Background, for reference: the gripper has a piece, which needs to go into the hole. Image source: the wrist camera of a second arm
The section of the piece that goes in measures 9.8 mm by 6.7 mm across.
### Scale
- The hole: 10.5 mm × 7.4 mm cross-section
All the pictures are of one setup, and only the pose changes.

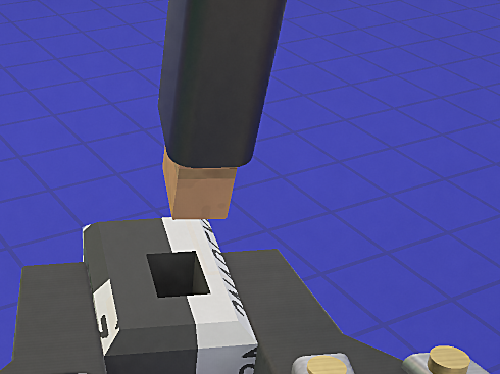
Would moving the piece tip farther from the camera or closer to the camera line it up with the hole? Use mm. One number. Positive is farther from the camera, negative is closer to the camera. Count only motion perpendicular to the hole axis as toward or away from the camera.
+4

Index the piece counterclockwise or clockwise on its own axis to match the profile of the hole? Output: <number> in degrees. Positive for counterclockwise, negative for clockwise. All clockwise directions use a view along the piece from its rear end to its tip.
+2

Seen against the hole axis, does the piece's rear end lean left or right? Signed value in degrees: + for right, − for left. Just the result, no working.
+3
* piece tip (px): (193, 194)

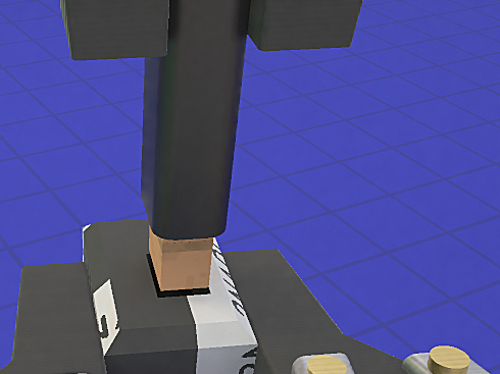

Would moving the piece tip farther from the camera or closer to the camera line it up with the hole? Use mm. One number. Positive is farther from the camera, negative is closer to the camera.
0

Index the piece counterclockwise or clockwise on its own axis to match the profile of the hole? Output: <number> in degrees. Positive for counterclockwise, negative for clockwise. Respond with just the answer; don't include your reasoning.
0

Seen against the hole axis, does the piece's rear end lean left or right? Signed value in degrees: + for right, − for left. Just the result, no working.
0
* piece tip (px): (177, 269)

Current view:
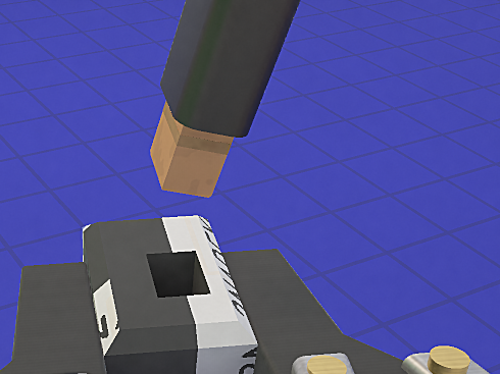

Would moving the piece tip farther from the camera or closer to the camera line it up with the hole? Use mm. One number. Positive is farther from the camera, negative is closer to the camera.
-2

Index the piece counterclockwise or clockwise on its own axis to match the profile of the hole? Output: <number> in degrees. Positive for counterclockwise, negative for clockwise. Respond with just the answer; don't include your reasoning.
0

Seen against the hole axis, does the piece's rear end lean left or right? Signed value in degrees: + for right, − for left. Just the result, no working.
+14
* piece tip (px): (178, 175)

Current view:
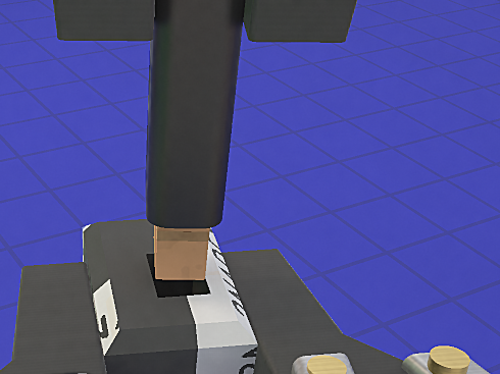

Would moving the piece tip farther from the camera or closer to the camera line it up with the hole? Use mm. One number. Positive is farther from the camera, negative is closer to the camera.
0

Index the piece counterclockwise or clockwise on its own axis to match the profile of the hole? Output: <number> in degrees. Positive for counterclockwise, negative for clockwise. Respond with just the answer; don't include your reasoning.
+8

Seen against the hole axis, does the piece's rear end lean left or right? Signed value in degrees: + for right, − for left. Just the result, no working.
0
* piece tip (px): (178, 259)
